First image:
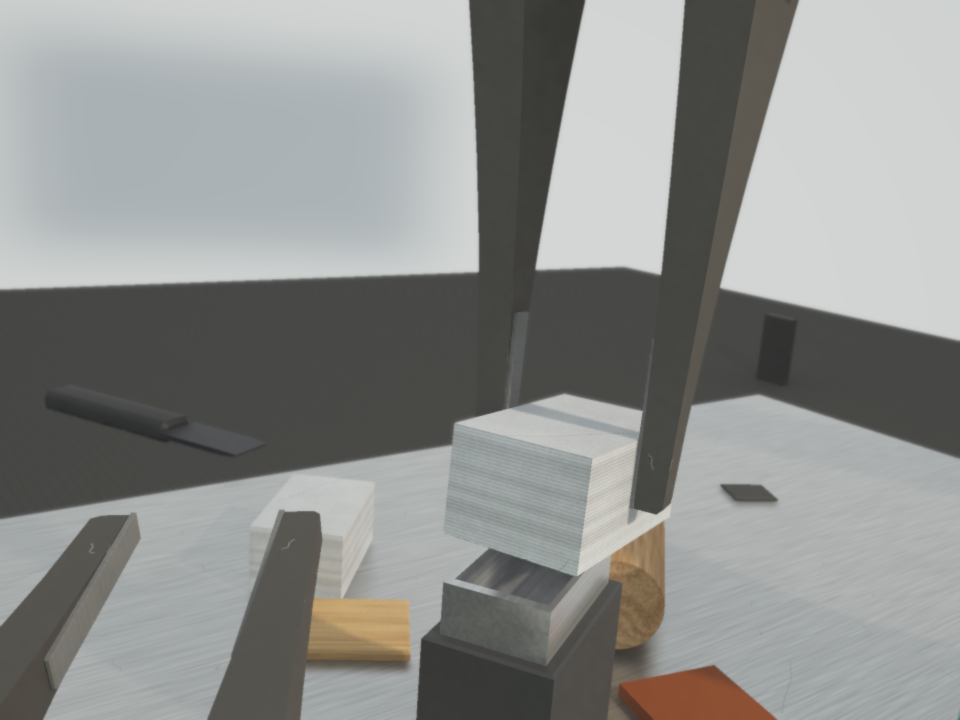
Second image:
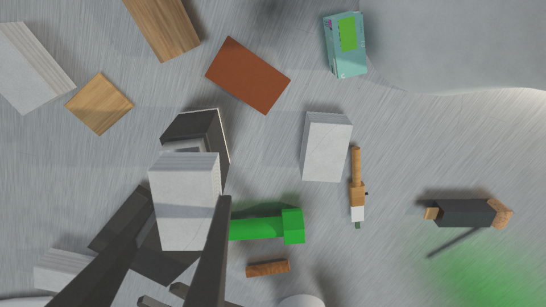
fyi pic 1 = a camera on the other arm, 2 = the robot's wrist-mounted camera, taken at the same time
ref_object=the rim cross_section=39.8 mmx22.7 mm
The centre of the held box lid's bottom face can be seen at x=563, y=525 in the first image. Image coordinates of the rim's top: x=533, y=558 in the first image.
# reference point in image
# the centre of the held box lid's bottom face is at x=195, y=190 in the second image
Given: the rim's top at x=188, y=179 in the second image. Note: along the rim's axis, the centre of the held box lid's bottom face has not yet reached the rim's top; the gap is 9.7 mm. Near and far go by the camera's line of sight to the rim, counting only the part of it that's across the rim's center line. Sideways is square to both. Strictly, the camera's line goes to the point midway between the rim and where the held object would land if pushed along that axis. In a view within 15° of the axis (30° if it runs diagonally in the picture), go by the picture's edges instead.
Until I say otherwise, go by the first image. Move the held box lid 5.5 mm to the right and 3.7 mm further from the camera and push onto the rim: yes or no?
No. That move goes the wrong way. Swing the held box lid's back end 4° nearer to the camera, pivoting on its leading end. Twist it 8° anticlockwise, as seen from its back end. Shift the held box lid 5.5 mm to the left and 3.7 mm further from the camera. Then guide it straight on.
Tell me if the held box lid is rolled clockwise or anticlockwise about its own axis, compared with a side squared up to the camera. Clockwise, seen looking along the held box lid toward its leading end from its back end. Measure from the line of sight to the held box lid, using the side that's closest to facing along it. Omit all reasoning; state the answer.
clockwise
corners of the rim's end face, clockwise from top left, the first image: x=443, y=581, x=519, y=514, x=613, y=537, x=551, y=612
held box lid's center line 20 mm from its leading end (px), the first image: x=575, y=430
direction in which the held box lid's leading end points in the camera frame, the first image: [-0.11, 0.98, 0.17]
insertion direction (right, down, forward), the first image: [-0.07, 0.97, 0.24]
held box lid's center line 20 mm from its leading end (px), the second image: x=186, y=211
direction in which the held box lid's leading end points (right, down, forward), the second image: [-0.02, -0.39, 0.92]
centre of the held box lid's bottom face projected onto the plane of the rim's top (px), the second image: x=199, y=180
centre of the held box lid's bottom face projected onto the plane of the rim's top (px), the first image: x=559, y=568
